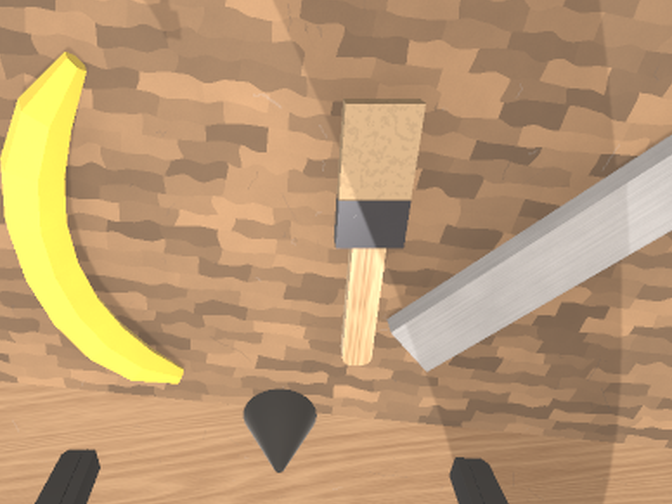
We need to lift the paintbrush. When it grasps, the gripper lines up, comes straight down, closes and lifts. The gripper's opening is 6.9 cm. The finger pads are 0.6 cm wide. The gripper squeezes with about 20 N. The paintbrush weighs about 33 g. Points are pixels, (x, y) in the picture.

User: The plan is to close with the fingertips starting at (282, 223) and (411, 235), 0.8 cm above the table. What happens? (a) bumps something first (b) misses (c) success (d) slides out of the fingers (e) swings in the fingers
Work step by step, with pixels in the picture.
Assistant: Way in: clear.
The fingers overlap it by 0.5 cm from their tips.
Width at the pads: 3.5 cm
Once gripped, the pads press on it about 5° from head-on.
Weight: about 33 g
Center of mass: (368, 234), 0.2 cm horizontally from the middle of where it's gripped
The pads can hold that.
Answer: c
